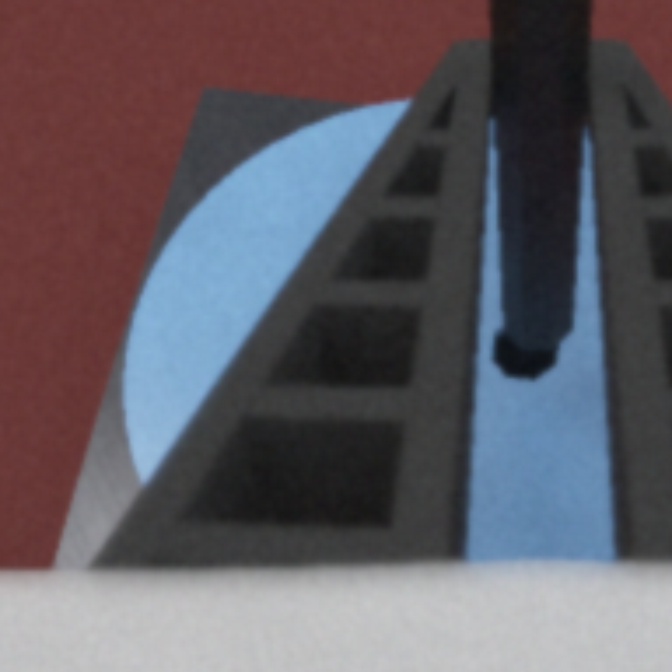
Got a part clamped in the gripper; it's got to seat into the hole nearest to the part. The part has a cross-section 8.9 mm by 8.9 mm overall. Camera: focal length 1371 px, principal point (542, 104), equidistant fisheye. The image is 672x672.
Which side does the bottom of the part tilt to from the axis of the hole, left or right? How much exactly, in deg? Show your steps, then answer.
Bottom at (538, 317)
50 mm back along its center line: (539, 85)
If it were straight, that would be at (534, 76)
The difference has a component of 4.7 px right
At about 10.52 px/mm, that's 4.7 / 10.52 = 0.4 mm
Its tail end leans asin(0.4 / 50) = 0° that way
Answer: 0°
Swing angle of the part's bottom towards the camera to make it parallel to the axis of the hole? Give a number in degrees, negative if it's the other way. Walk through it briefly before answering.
Bottom at (538, 317)
50 mm back along its center line: (539, 85)
If it were straight, that would be at (534, 76)
The difference has a component of 9.5 px closer to the camera
At about 8.38 px/mm, that's 9.5 / 8.38 = 1.1 mm
Its tail end leans asin(1.1 / 50) = 1° that way, so its bottom points farther from the camera
Answer: 1
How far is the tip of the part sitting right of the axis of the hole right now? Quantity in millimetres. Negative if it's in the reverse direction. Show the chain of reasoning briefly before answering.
Bottom at (538, 317), hole at (524, 348)
Gap along the axis ≈ 16.6 mm
Pushed straight in, it lands at (538, 373)
Its miss has a component of 13.2 px right
Scale that way ≈ 7.3 px/mm
Offset = 13.2 / 7.3 = 1.8 mm
Answer: 1.8
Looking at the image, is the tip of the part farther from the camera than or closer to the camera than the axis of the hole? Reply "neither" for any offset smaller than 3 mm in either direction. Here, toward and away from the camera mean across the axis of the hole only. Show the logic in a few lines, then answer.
Bottom at (538, 317), hole at (524, 348)
Gap along the axis ≈ 16.6 mm
Pushed straight in, it lands at (538, 373)
Its miss has a component of 24.8 px closer to the camera
Scale that way ≈ 6.56 px/mm
Offset = 24.8 / 6.56 = 3.8 mm
Answer: Closer
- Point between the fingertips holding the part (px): (539, 64)
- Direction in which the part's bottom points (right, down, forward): [-0.01, 0.57, 0.82]
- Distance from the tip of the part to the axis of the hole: 4.2 mm
